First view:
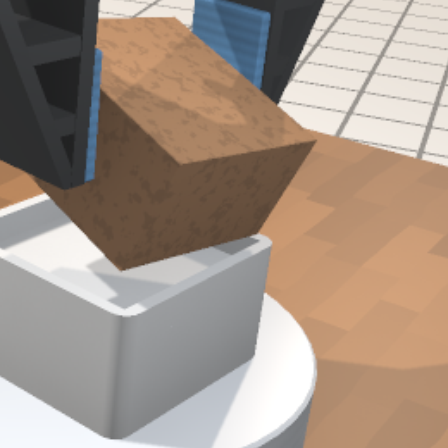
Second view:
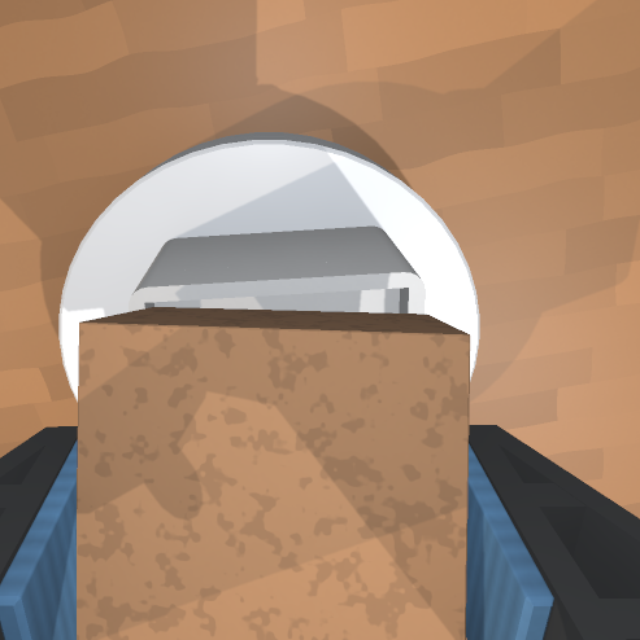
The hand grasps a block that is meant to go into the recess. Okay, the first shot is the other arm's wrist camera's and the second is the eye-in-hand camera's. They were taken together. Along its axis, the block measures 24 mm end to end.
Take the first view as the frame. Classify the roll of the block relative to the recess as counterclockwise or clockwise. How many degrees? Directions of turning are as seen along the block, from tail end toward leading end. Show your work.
Across its leading end, its midline runs from (59, 119) to (193, 252)
Matched to the recess, that would run from (55, 119) to (196, 251)
So it's rolled about 3° clockwise
Answer: Clockwise, 3°
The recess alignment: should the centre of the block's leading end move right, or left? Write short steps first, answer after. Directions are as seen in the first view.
Leading end at (123, 183), recess at (113, 235)
Gap along the axis ≈ 11.6 mm
Pushed straight in, it lands at (119, 237)
Its miss has a component of 5.4 px right
Scale that way ≈ 5.08 px/mm
Offset = 5.4 / 5.08 = 1.1 mm
Answer: Left
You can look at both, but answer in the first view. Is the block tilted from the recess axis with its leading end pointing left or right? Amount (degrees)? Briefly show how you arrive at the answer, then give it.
Leading end at (123, 183)
20 mm back along its center line: (168, 97)
If it were straight, that would be at (131, 82)
The difference has a component of 37.7 px right
At about 5.5 px/mm, that's 37.7 / 5.5 = 6.9 mm
Its tail end leans asin(6.9 / 20) = 20° that way, so its leading end points left
Answer: Left, 20°
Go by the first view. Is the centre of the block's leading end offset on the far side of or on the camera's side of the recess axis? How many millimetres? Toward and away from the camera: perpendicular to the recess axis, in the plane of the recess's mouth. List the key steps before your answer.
The first view: leading end at (123, 183), recess at (113, 235)
The second view: leading end at (283, 446), recess at (282, 406)
Let g be the gap along the axis, d the offset away from the first view's camera, and s the offset to the right in the first view
s ≈ 1.1 mm
In the first view it looks 10.2 mm out along the axis: 0.9 g + 0.43 d = 10.2
In the second view it looks -0.1 mm across the axis (right is positive): -0.77 d - 0.64 s = -0.1
Solving: g = 11.7 mm, d = -0.8 mm
Answer: Camera's side, 0.8 mm
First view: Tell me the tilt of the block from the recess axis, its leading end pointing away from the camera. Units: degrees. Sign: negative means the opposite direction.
9
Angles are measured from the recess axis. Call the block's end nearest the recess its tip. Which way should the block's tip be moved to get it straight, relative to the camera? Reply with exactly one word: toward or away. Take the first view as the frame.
toward
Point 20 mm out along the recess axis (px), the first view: (121, 140)
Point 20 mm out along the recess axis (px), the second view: (286, 496)
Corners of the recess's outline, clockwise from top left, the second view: (144, 302), (409, 287), (401, 495), (177, 505)
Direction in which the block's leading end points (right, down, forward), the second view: [0.14, 0.00, 0.99]
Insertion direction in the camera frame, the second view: [0.01, -0.35, 0.94]
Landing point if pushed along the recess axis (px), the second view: (281, 400)
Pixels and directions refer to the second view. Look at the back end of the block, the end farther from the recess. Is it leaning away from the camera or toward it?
Toward it
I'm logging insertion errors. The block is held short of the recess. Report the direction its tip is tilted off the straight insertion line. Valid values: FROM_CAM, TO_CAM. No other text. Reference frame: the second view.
FROM_CAM
